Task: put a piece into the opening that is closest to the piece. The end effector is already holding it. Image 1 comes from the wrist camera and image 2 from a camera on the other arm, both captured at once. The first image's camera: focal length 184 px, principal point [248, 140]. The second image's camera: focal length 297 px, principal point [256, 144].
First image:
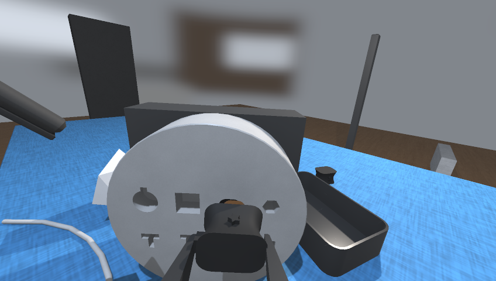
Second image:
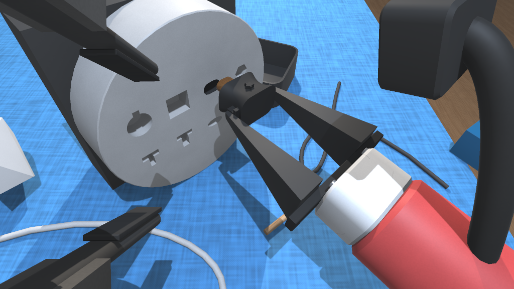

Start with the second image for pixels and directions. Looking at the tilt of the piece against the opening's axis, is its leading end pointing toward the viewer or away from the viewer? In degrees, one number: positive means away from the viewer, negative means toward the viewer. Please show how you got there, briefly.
If it were straight, the piece would be seen about 51° from end-on
It's seen about 53° from end-on
Its back end leans 53 - 51 = 2° away from the viewer, so its leading end points toward the viewer
Answer: -2

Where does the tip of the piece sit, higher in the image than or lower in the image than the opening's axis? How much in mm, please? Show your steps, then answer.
Leading end at [223, 83], opening at [211, 87]
Gap along the axis ≈ 10.7 mm
Pushed straight in, it lands at [215, 77]
Its miss has a component of 9.6 px toward the top of the picture
Scale that way ≈ 1.23 px/mm
Offset = 9.6 / 1.23 = 7.8 mm
Answer: higher, 7.8 mm

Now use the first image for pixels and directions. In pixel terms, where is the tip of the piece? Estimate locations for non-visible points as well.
[234, 206]

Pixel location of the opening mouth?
[229, 205]

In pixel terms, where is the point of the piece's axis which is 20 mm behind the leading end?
[232, 227]

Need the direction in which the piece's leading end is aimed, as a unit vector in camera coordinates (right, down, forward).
[-0.04, -0.32, 0.95]

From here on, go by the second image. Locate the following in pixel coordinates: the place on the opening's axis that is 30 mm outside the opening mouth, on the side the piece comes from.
[236, 104]

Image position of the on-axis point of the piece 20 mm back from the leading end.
[241, 95]

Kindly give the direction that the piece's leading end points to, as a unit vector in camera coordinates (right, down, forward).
[-0.73, -0.53, 0.43]

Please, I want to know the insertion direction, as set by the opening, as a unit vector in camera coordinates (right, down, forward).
[-0.71, -0.55, 0.45]

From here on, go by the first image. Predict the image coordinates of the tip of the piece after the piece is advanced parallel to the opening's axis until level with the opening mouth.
[234, 197]
